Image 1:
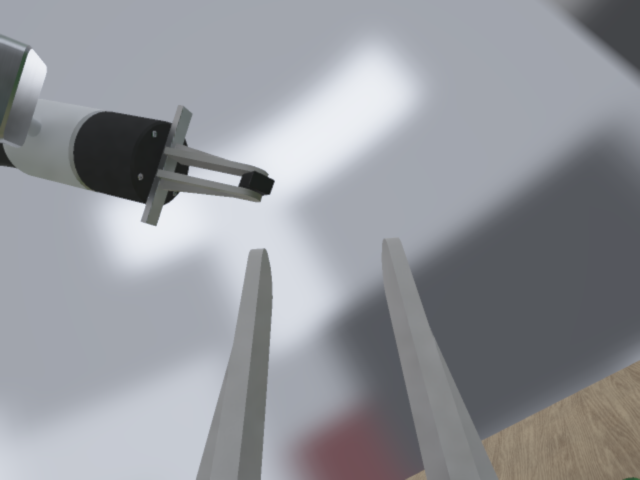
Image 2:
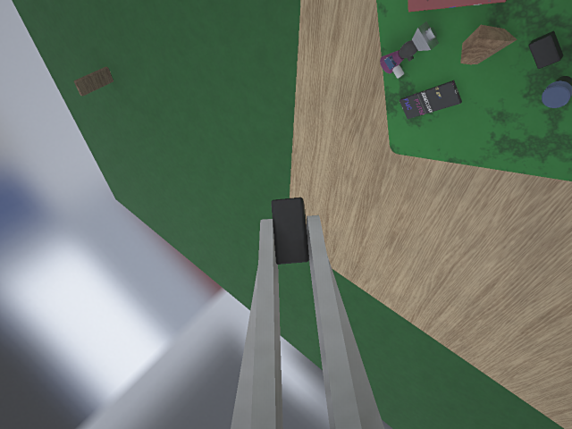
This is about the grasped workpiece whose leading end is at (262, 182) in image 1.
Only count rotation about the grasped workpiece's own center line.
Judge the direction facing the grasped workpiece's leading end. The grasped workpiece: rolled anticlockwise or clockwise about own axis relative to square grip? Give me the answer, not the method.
Clockwise
